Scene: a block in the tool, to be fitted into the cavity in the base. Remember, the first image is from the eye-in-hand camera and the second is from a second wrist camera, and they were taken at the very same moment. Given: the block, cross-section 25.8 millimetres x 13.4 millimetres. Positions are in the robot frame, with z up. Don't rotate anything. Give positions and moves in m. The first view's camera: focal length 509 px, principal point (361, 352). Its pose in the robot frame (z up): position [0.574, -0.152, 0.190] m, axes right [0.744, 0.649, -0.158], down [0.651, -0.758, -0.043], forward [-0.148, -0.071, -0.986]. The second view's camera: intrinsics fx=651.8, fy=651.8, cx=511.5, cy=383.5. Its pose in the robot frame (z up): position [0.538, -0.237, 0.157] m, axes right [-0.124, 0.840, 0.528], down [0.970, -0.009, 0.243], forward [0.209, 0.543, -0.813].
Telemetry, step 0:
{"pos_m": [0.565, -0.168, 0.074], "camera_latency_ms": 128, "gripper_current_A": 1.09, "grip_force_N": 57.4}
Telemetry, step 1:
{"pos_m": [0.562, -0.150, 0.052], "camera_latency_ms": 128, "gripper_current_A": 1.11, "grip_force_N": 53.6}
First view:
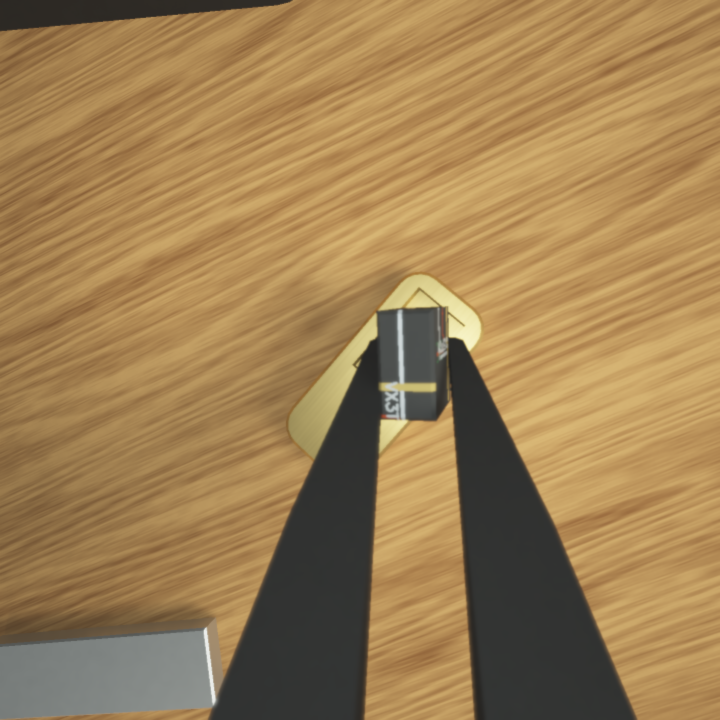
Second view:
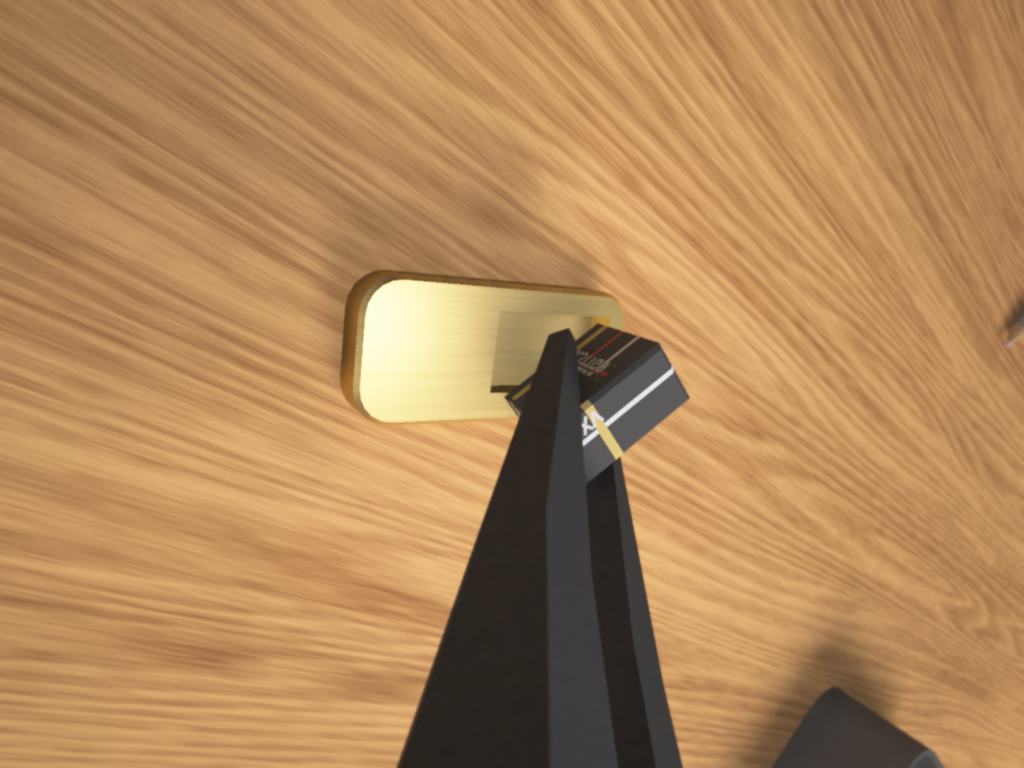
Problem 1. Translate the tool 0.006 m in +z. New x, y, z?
[0.562, -0.150, 0.058]
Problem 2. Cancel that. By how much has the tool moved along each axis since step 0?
[-0.003, 0.018, -0.022]
